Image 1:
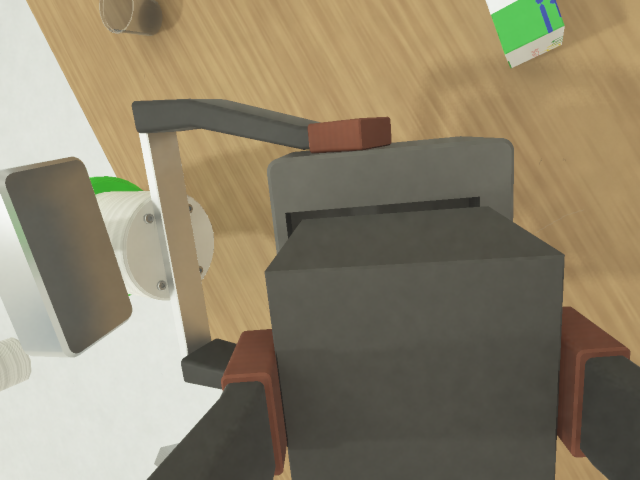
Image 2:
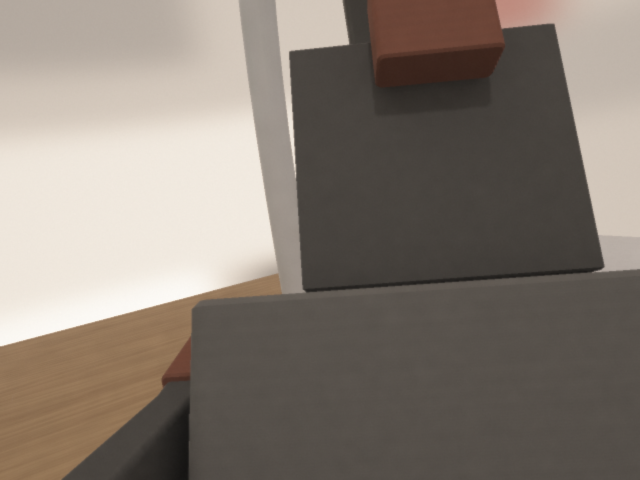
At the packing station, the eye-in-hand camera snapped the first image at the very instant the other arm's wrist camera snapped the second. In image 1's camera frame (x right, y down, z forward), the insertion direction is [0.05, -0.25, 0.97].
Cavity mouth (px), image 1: [386, 295]
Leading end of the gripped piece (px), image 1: [397, 298]
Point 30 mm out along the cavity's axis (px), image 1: [397, 336]
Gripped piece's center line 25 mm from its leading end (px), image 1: [403, 332]
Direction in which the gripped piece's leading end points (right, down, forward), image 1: [0.11, -0.25, 0.96]
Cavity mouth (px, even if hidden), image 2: [429, 304]
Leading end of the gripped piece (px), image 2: [425, 293]
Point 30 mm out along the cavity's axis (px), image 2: [415, 191]
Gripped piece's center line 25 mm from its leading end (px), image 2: [414, 200]
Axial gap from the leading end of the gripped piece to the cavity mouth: 3 mm
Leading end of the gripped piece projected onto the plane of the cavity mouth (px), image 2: [427, 305]
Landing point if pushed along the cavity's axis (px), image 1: [396, 294]
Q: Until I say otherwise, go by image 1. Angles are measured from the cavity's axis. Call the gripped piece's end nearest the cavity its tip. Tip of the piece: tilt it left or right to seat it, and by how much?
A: Left by 3°
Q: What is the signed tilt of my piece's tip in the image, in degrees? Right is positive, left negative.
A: 3°
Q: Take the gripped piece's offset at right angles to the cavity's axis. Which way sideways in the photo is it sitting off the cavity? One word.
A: right
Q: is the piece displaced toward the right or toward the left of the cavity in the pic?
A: toward the right
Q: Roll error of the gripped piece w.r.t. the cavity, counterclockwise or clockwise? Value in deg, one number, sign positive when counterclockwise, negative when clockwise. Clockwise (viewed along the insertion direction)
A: 0
